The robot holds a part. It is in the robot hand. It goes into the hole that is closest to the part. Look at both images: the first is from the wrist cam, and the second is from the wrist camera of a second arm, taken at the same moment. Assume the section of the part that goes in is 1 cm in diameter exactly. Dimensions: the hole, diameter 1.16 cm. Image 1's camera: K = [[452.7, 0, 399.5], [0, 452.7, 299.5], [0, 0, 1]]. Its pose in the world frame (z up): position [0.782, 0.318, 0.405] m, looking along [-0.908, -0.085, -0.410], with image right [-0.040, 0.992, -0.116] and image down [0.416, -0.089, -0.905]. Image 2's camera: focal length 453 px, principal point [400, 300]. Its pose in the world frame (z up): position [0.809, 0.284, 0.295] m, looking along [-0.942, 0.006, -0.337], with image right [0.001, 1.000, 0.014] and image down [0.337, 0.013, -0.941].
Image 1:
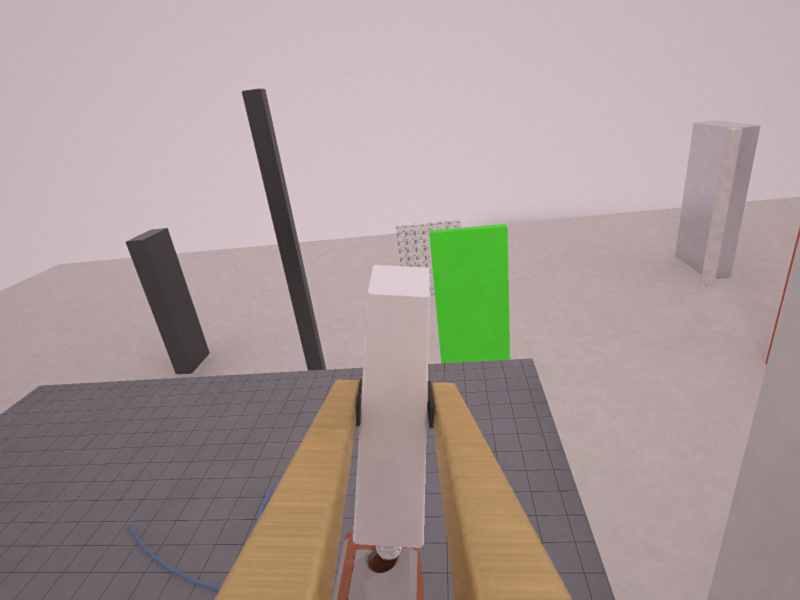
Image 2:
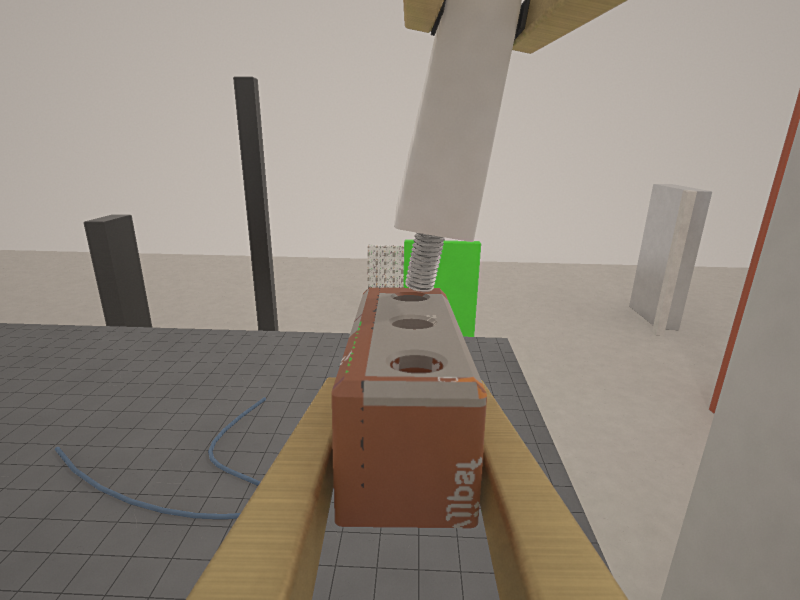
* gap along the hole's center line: 3.3 mm
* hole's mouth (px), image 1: [381, 557]

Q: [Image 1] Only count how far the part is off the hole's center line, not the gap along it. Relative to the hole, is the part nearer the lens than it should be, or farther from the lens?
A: Farther

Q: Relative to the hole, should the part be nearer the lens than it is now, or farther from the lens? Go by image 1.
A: Nearer
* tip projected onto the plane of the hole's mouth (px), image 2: [419, 295]

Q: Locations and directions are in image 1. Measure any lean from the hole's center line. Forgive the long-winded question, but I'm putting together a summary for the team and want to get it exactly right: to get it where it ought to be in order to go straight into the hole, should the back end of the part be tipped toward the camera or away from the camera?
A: Away

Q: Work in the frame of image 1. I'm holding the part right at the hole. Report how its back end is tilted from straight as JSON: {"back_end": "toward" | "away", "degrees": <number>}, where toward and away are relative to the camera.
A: {"back_end": "toward", "degrees": 14.3}
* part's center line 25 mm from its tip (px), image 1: [390, 508]
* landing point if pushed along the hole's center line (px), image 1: [389, 553]
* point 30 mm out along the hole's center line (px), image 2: [412, 205]
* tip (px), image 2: [419, 286]

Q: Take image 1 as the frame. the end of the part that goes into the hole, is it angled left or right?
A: left

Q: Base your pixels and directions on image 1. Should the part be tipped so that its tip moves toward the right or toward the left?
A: Its tip should move toward the right.
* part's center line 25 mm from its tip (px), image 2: [434, 214]
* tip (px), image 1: [388, 547]
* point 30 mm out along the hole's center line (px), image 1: [371, 495]

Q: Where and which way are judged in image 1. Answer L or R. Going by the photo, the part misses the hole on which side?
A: R
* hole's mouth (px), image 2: [410, 296]
